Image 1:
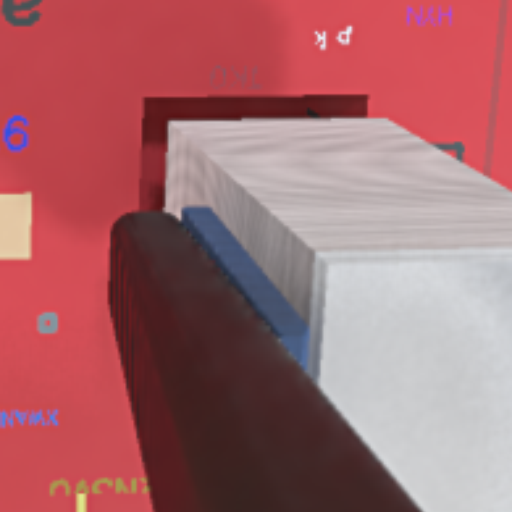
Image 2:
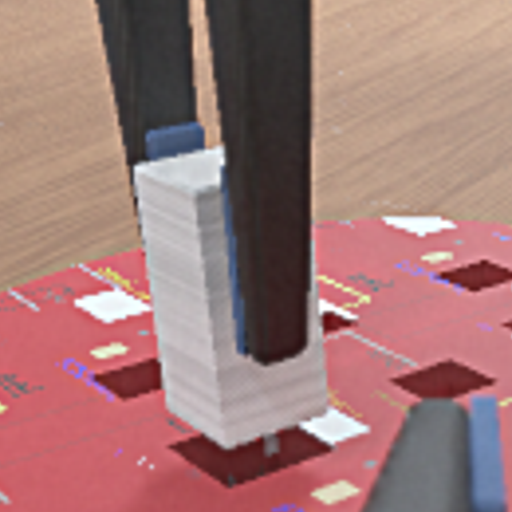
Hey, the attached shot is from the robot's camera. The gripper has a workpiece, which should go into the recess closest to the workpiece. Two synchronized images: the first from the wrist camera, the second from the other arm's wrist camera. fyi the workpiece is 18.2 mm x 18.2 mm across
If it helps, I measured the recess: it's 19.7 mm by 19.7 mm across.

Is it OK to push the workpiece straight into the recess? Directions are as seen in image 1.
Yes. It's lined up and straight, so guide it straight in.
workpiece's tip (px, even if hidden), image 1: (268, 223)
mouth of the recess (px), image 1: (249, 206)
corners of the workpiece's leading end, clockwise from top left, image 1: (174, 127), (374, 124), (358, 316), (164, 321)
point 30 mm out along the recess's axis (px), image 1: (366, 314)
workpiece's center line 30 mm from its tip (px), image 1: (395, 341)
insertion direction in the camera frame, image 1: [-0.08, -0.28, 0.96]
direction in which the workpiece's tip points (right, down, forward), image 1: [-0.08, -0.28, 0.96]
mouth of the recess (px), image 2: (252, 447)
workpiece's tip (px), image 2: (248, 414)
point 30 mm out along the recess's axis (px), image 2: (231, 265)
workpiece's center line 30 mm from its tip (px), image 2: (226, 229)
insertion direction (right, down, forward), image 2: [0.03, 0.90, 0.43]
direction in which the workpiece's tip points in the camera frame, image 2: [0.03, 0.90, 0.43]
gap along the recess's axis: 5.7 mm
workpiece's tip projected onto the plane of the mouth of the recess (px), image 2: (252, 447)
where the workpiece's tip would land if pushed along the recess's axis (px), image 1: (249, 206)
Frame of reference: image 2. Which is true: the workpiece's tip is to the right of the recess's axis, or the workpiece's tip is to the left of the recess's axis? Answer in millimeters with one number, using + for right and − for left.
0.0
